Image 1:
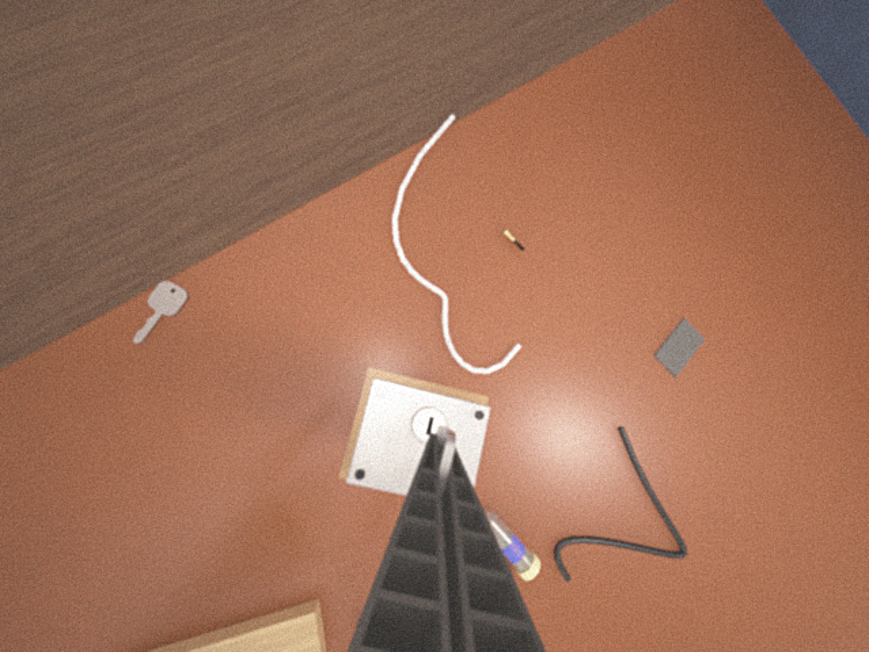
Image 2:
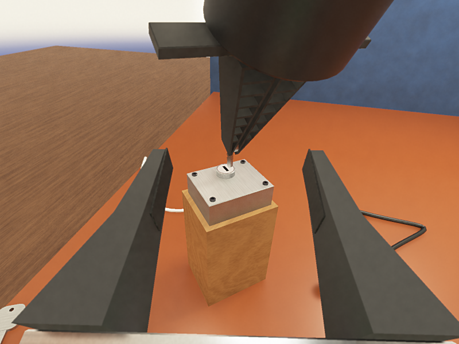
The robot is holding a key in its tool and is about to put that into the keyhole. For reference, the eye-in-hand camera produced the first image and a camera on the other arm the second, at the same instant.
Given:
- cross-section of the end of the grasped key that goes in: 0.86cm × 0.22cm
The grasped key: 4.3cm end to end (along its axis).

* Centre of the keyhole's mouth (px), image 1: (429, 425)
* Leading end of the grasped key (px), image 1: (427, 443)
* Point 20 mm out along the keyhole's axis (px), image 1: (436, 432)
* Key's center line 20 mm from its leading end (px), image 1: (434, 453)
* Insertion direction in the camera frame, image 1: [-0.15, 0.14, 0.98]
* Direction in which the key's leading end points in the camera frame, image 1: [-0.15, 0.14, 0.98]
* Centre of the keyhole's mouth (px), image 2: (225, 168)
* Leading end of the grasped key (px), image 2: (229, 167)
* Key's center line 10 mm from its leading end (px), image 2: (229, 157)
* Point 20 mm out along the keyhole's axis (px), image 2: (226, 149)
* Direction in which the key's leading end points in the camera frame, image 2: [-0.03, 0.83, 0.56]
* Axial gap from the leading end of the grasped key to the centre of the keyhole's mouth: 5.8 mm
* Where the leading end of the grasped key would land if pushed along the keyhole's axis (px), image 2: (229, 172)
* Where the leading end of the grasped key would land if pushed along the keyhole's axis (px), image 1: (426, 440)
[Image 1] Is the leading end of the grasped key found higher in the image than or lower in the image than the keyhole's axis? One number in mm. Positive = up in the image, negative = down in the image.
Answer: -6.9
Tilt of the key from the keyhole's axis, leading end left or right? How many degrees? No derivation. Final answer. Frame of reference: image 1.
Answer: 0.0 deg
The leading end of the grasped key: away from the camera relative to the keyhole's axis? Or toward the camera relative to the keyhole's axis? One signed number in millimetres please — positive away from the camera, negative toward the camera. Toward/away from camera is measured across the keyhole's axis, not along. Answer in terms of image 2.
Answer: -6.4
